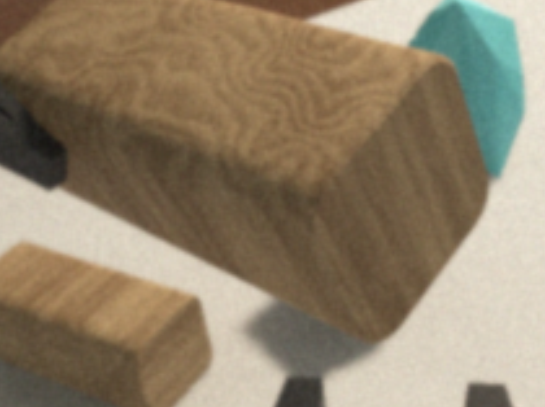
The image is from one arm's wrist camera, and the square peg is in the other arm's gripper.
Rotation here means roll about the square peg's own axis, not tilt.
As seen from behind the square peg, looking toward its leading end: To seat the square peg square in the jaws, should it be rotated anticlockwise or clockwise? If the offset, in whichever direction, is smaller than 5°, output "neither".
anticlockwise
